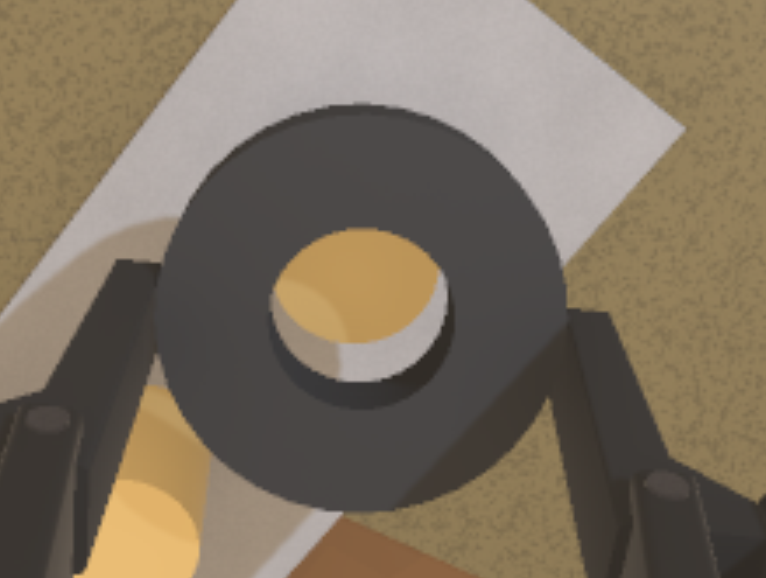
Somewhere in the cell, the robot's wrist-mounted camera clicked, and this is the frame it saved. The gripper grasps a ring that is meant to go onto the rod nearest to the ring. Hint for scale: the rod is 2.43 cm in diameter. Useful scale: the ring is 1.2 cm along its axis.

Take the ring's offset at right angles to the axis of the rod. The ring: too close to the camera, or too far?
Too far
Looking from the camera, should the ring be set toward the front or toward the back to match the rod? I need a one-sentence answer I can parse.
It should be set toward the front.
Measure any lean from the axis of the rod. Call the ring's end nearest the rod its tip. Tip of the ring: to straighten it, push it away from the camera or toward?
Toward
